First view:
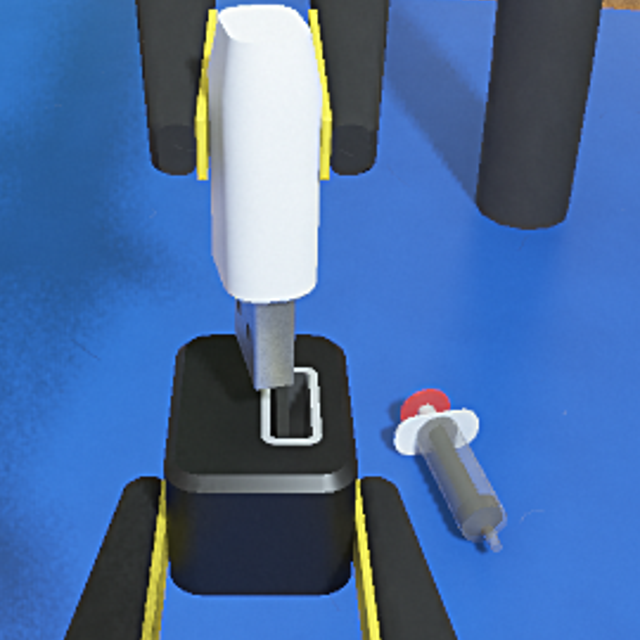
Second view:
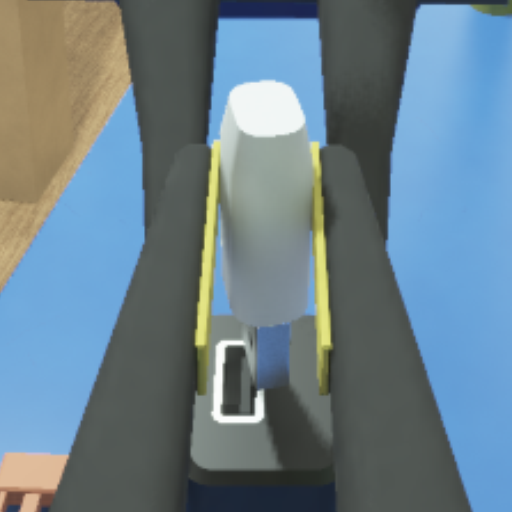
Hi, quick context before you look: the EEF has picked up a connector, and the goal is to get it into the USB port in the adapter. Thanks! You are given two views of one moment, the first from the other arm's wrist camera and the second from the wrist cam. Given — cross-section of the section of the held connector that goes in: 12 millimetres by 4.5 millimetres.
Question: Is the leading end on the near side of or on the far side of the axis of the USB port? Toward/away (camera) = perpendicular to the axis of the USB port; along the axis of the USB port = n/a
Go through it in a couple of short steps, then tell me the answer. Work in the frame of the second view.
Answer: The second view: leading end at (263, 354), USB port at (239, 379)
The first view: leading end at (263, 357), USB port at (290, 404)
Let g be the gap along the axis, d the offset away from the second view's camera, and s the offset to the right in the second view
s ≈ 3.2 mm
In the second view it looks 3.1 mm out along the axis: 0.67 g + 0.74 d - 0.01 s = 3.1
In the first view it looks 5.3 mm out along the axis: 0.78 g - 0.62 d - 0.03 s = 5.3
Solving: g = 6.0 mm, d = -1.2 mm
Answer: near side

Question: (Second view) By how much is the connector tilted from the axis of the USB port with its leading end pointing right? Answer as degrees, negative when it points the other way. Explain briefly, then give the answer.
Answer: Leading end at (263, 354)
30 mm back along its center line: (265, 178)
If it were straight, that would be at (265, 178)
The difference has a component of 0.1 px right
At about 8.06 px/mm, that's 0.1 / 8.06 = 0.0 mm
Its back end leans asin(0.0 / 30) = 0° that way
Answer: 0

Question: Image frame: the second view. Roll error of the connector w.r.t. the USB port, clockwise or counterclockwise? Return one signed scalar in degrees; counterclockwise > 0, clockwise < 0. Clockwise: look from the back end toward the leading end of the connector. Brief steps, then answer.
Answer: Across its leading end, its midline runs from (246, 357) to (279, 351)
Matched to the USB port, that would run from (246, 354) to (279, 354)
So it's rolled about 12° counterclockwise
Answer: 12

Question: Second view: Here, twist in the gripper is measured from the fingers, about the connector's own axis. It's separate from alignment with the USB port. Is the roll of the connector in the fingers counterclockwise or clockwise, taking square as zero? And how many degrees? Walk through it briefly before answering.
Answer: Across its leading end, its midline runs from (246, 357) to (279, 351)
Square in the fingers, that would run from (246, 354) to (279, 354)
So it's rolled about 12° counterclockwise
Answer: 12° counterclockwise

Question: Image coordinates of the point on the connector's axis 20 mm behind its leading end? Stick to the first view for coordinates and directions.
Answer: (263, 207)

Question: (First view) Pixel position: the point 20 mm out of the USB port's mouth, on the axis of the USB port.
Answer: (293, 259)

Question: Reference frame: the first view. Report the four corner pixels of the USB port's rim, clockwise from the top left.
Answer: (269, 372), (308, 372), (313, 438), (270, 438)

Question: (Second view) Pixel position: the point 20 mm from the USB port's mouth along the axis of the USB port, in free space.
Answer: (239, 270)

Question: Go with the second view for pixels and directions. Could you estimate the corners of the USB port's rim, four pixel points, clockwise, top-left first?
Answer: (224, 345), (257, 345), (256, 416), (220, 416)

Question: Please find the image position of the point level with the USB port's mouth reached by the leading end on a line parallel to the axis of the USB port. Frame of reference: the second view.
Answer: (262, 386)

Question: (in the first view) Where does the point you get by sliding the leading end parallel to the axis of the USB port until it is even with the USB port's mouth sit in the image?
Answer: (263, 398)

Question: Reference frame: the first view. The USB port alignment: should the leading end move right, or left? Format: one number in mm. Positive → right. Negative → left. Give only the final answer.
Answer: 3.3
